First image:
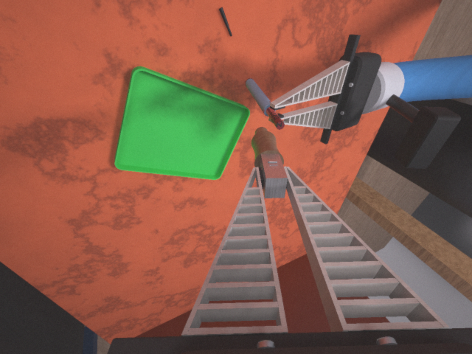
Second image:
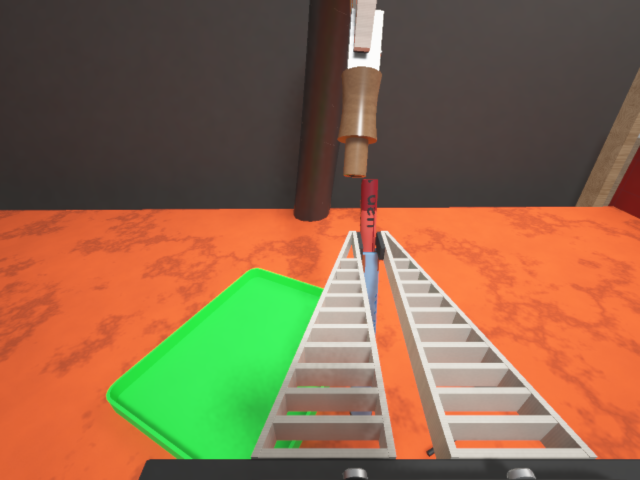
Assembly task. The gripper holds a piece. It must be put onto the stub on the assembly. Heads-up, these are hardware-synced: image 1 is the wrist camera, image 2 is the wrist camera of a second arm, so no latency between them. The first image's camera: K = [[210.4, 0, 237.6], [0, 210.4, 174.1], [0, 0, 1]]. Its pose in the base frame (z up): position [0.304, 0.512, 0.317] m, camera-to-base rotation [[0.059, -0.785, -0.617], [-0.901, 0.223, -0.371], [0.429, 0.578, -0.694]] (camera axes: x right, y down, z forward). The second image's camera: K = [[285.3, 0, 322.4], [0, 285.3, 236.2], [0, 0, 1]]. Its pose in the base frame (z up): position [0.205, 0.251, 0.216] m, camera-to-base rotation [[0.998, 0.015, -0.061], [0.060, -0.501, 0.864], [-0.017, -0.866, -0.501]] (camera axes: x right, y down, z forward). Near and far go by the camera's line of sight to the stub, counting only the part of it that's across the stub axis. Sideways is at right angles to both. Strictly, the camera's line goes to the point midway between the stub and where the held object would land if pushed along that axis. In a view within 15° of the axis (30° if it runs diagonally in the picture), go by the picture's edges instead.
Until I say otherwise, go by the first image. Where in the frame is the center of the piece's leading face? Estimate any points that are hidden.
(261, 133)
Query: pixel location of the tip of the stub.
(280, 125)
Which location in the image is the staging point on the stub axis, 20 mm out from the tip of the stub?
(287, 135)
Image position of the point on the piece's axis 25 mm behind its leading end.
(264, 145)
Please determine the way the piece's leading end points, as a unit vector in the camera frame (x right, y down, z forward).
[-0.02, -0.58, 0.82]
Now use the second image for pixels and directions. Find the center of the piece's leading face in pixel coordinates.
(354, 176)
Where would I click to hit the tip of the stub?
(369, 179)
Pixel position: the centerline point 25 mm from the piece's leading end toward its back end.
(357, 130)
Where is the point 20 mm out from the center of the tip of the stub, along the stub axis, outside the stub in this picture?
(371, 137)
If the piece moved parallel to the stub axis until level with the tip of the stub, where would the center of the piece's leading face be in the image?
(354, 178)
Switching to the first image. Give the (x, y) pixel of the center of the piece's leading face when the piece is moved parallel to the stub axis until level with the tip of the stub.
(261, 132)
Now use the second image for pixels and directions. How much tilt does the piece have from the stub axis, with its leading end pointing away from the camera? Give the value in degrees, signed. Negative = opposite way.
-8.6
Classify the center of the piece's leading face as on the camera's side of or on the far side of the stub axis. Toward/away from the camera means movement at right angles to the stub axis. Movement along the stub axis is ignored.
far side
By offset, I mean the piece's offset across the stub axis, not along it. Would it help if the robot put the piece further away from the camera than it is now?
No
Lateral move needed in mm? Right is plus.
8.1 mm
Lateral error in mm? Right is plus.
-8.1 mm
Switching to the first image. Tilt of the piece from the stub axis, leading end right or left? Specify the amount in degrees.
4.9° right
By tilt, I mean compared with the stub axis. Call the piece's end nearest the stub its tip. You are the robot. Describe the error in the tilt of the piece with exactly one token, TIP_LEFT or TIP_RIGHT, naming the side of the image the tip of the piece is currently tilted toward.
TIP_RIGHT
